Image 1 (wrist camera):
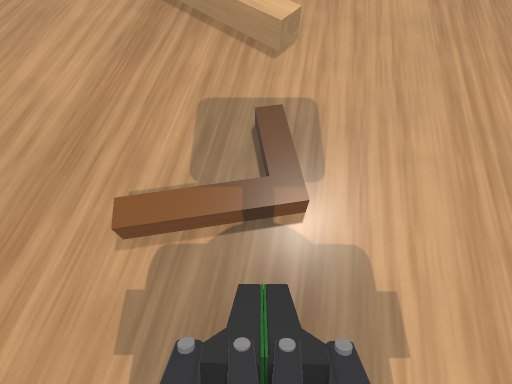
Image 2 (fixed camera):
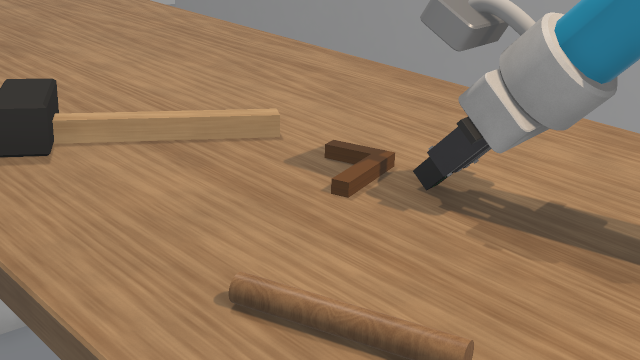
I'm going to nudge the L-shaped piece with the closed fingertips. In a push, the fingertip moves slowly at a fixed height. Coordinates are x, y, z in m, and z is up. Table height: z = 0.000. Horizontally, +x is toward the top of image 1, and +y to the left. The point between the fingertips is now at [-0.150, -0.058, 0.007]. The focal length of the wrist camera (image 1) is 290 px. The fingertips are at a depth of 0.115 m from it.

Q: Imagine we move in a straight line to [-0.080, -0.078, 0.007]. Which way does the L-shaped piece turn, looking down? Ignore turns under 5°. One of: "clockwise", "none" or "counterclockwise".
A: counterclockwise
